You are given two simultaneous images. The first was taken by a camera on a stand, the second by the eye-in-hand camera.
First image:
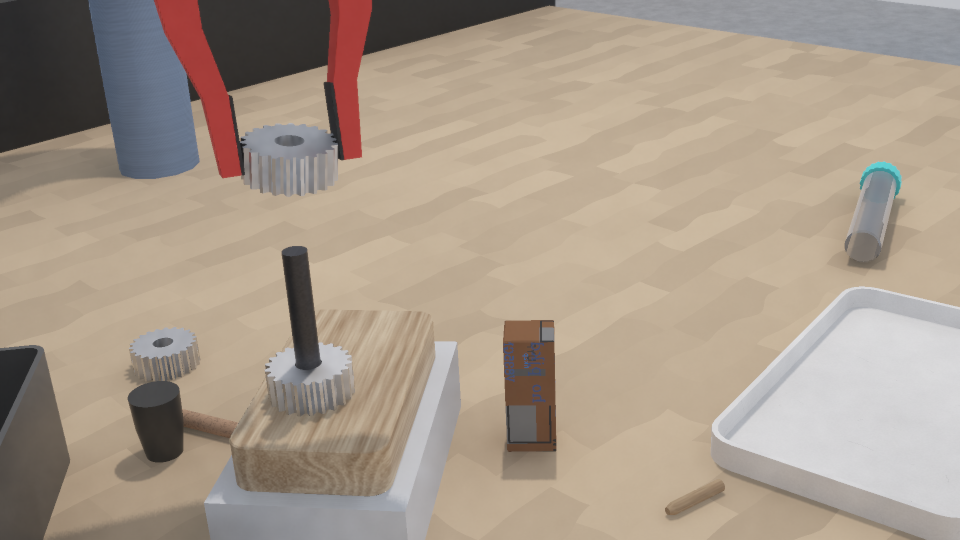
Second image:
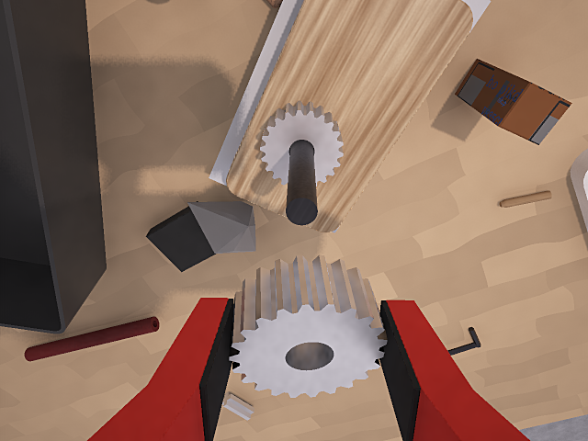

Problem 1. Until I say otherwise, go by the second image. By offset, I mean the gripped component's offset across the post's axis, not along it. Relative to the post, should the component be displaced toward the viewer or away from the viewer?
Toward the viewer
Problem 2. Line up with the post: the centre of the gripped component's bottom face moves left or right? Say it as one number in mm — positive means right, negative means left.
-0.5
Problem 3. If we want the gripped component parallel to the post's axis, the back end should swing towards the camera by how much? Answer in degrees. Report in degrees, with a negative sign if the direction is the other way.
5.4
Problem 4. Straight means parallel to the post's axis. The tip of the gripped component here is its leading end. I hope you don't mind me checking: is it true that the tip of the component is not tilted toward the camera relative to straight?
No
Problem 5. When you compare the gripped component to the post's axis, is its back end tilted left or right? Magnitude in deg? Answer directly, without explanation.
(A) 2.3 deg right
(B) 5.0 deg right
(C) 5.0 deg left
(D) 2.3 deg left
B
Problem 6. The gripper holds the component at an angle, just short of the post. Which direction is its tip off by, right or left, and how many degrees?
Left, 5.0 degrees
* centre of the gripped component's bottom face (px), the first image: [289, 176]
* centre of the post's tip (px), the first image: [294, 250]
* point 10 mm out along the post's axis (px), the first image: [291, 226]
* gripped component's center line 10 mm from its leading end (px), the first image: [289, 150]
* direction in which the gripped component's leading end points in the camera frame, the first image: [-0.07, 0.88, 0.47]
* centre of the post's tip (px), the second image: [301, 211]
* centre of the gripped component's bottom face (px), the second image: [303, 306]
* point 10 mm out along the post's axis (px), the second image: [301, 230]
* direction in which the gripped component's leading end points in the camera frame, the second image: [-0.08, -0.61, 0.79]
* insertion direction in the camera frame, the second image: [0.01, -0.54, 0.84]
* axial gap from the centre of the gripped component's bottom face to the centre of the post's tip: 31.7 mm
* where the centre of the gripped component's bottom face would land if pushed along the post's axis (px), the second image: [303, 233]
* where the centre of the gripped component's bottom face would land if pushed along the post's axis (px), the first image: [299, 258]
